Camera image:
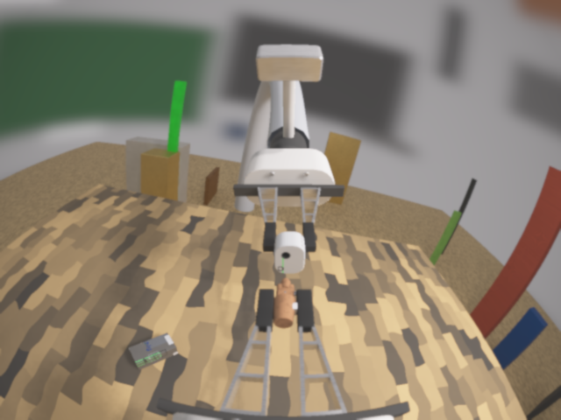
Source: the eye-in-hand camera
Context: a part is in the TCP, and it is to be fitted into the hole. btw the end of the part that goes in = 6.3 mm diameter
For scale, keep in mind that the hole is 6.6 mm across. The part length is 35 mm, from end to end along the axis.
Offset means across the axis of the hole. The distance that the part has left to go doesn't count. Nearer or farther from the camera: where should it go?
nearer
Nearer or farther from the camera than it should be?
farther
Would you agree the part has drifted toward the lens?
No
